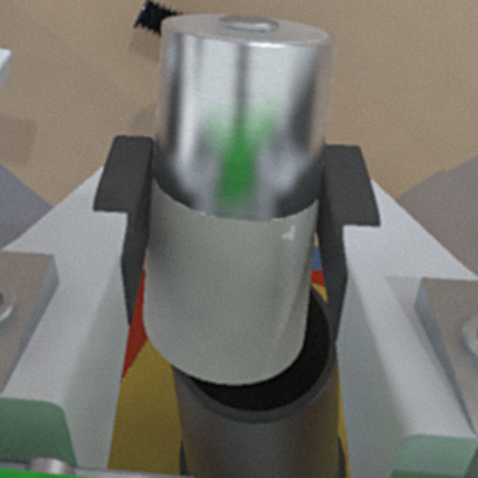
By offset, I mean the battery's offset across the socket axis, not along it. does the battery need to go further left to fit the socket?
no
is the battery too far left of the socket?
yes
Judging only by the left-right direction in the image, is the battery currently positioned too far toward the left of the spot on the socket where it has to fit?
Yes
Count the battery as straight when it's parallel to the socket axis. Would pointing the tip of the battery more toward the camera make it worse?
Yes
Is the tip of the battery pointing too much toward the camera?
Yes
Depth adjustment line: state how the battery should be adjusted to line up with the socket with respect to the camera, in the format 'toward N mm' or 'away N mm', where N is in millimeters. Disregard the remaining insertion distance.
away 3.5 mm
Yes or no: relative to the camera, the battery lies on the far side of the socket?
No
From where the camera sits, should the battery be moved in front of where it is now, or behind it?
behind
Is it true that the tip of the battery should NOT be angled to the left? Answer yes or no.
yes
